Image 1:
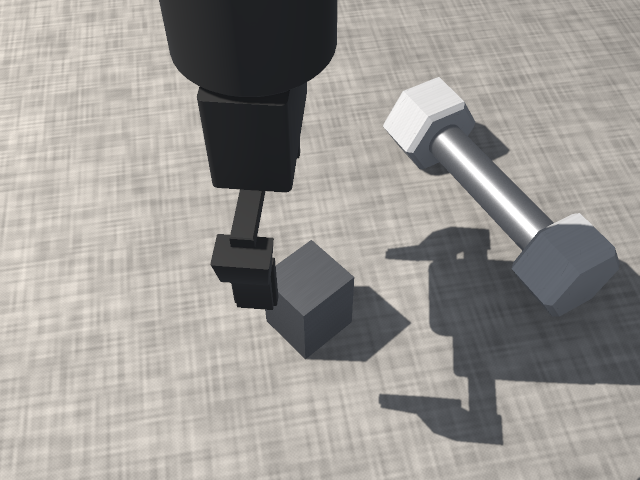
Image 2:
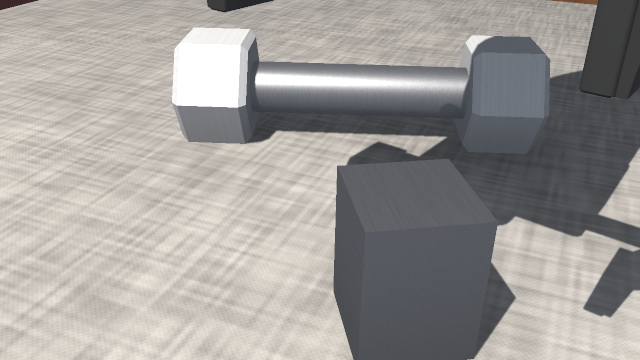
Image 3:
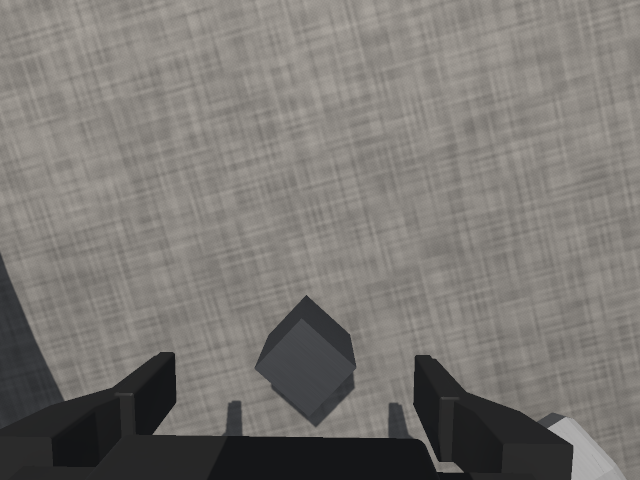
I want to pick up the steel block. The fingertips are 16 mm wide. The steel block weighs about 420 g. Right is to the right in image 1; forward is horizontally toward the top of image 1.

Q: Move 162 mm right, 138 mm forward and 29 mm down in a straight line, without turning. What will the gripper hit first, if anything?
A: Nothing
